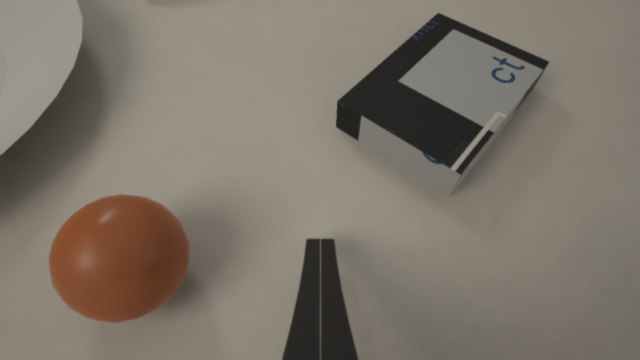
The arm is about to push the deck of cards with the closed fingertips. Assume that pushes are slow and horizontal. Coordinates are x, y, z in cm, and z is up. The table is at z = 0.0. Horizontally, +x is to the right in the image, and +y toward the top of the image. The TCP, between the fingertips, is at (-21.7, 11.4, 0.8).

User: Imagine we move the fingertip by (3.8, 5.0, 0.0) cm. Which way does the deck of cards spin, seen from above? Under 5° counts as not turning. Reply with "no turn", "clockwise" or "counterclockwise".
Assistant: no turn
